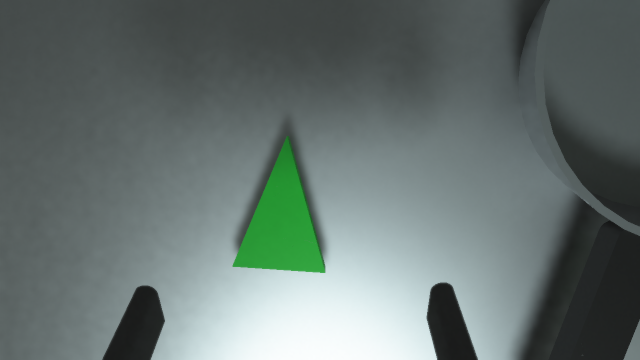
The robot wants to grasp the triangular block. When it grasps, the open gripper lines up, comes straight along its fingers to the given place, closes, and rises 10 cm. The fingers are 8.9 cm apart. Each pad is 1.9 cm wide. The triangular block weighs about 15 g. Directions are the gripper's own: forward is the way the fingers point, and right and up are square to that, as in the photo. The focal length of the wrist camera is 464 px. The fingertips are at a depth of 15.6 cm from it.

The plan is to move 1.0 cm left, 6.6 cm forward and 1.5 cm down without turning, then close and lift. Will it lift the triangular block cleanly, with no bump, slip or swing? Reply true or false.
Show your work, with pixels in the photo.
Open fingertips: (188, 224) and (376, 222)
Their height above the table: 1.0 cm
Way in: clear.
The fingers overlap it by 0.6 cm from their tips.
Width at the pads: 3.4 cm
Once gripped, the pads press on it about 20° from head-on.
Weight: about 15 g
Center of mass: (282, 223)
The pads can hold that.
Answer: true
